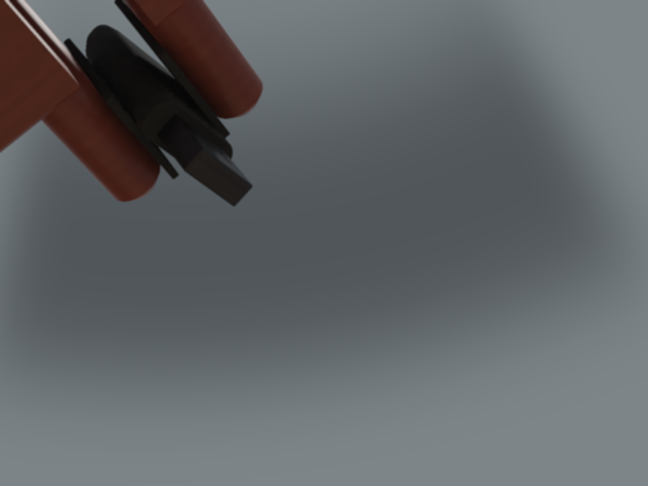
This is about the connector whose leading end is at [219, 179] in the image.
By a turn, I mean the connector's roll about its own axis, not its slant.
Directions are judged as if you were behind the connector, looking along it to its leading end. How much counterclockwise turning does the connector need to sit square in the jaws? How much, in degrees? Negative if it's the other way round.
11.1
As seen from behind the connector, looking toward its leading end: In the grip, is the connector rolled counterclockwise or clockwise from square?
clockwise
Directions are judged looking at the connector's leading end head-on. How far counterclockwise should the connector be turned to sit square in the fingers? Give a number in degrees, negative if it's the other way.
-11.1
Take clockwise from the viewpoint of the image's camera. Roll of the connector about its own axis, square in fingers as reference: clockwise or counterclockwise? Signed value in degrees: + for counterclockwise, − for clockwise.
11.1
